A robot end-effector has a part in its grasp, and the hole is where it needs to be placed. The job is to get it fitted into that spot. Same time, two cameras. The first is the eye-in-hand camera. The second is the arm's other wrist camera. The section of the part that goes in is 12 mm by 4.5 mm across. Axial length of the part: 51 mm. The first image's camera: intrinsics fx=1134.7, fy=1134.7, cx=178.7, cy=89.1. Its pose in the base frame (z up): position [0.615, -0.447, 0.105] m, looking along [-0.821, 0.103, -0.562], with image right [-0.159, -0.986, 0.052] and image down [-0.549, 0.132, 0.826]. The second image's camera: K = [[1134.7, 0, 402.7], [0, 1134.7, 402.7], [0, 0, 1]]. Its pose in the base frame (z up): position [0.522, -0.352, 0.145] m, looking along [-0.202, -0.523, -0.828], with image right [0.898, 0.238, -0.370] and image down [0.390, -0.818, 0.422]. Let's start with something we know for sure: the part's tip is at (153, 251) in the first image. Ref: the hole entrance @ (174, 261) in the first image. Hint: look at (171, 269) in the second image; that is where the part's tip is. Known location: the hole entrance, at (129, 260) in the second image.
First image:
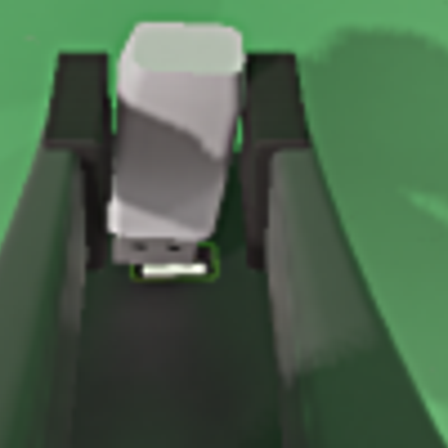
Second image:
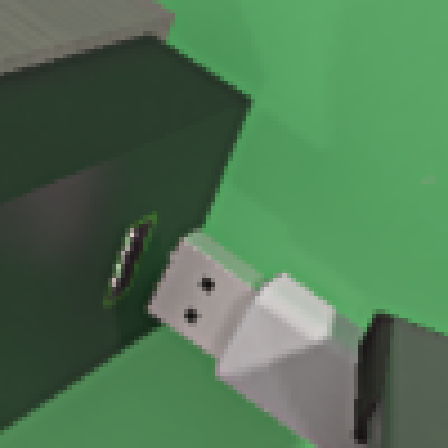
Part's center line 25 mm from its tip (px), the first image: (168, 166)
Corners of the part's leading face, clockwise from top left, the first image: (115, 237), (192, 240), (192, 266), (114, 263)
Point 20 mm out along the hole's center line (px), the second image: (252, 342)
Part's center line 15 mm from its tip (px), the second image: (265, 336)
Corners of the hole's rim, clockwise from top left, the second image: (132, 228), (153, 217), (126, 291), (105, 303)
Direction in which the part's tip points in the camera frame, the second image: [-0.82, -0.58, 0.04]
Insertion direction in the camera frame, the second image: [-0.83, -0.55, 0.09]
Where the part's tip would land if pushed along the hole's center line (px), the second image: (131, 242)
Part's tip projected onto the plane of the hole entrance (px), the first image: (152, 270)
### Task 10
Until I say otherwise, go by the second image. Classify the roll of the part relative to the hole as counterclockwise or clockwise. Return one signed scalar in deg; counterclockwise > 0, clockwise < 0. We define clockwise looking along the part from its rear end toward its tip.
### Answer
-3
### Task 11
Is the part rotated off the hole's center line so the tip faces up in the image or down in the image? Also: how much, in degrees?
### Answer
Up, 2°
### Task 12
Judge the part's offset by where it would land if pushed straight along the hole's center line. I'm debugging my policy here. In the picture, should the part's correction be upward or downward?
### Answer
Downward
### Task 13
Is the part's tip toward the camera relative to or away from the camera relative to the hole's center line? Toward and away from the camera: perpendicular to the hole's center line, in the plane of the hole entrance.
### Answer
Toward
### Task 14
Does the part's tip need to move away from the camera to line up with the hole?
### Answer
Yes
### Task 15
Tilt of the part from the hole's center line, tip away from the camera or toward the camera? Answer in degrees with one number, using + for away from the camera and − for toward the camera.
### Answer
-3
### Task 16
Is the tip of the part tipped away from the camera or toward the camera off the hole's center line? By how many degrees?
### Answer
Toward, 3°
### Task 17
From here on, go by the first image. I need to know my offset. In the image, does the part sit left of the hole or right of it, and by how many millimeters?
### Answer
Left of it, 3 mm
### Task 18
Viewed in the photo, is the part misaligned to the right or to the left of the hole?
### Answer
Left
